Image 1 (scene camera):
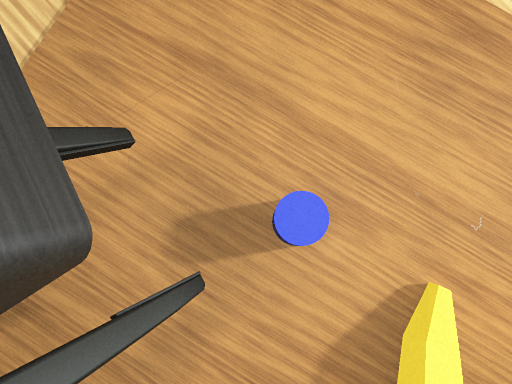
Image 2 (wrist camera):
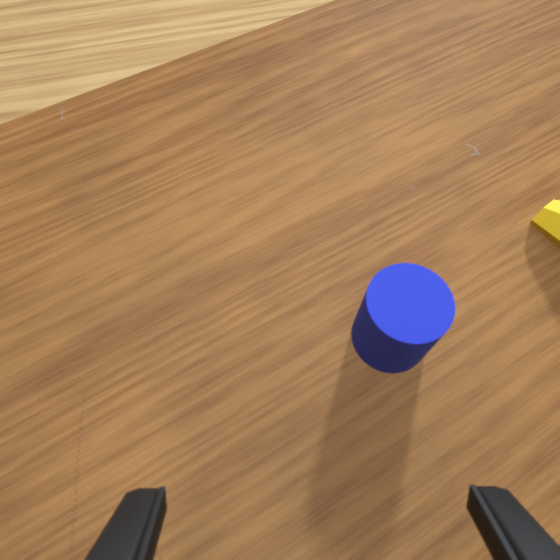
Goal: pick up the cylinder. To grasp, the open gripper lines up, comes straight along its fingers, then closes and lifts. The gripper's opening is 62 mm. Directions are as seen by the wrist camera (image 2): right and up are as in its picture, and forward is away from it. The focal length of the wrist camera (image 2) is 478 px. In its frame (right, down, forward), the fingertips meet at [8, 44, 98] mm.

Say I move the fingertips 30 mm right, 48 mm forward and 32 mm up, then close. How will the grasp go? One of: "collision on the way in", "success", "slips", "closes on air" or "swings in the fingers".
success

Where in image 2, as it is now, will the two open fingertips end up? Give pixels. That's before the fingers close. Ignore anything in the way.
[301, 319] and [502, 319]

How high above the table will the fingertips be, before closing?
20 mm

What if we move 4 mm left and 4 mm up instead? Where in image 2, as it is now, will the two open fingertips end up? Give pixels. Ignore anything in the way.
[147, 478] and [448, 476]

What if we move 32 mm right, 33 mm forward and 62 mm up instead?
[312, 214] and [535, 215]
